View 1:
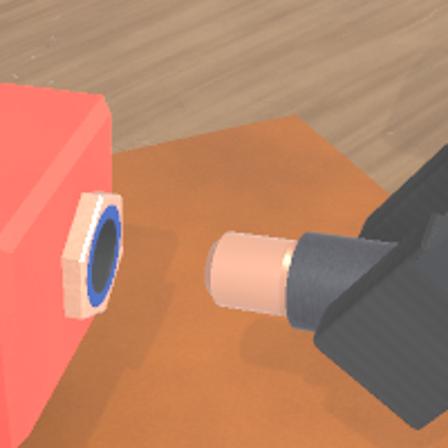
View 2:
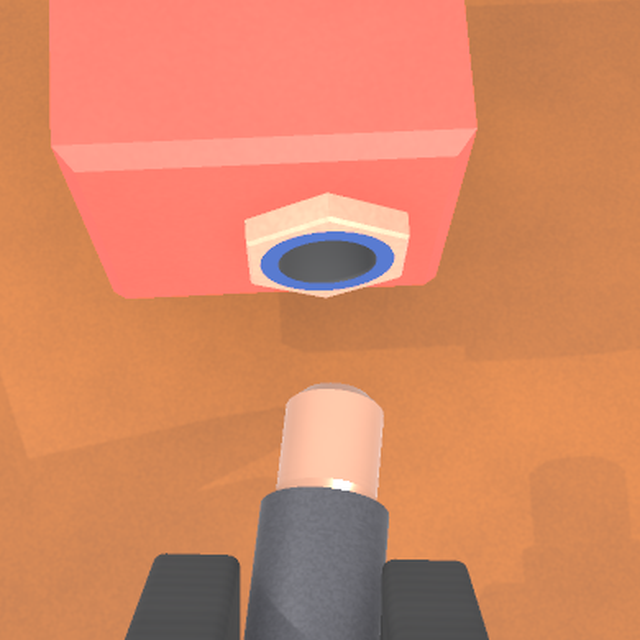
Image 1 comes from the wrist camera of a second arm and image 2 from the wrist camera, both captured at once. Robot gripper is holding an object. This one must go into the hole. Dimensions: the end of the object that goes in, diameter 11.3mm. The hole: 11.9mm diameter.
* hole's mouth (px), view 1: (104, 256)
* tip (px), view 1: (215, 267)
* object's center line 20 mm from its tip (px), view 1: (342, 286)
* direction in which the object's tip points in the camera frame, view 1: [-0.89, -0.18, 0.42]
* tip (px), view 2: (336, 399)
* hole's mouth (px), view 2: (327, 262)
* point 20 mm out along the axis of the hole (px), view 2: (338, 422)
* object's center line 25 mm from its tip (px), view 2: (315, 607)
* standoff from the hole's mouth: 17.7 mm
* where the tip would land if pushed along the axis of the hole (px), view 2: (326, 256)
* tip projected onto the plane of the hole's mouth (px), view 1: (103, 247)

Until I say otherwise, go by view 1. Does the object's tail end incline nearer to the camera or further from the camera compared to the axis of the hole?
nearer

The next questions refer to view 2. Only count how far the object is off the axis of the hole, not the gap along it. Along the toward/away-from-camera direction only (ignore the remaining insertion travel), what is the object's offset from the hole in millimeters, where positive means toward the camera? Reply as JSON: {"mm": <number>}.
{"mm": 1.7}

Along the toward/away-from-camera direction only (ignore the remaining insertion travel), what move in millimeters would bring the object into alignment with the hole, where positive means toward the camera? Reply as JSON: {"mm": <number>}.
{"mm": -1.7}
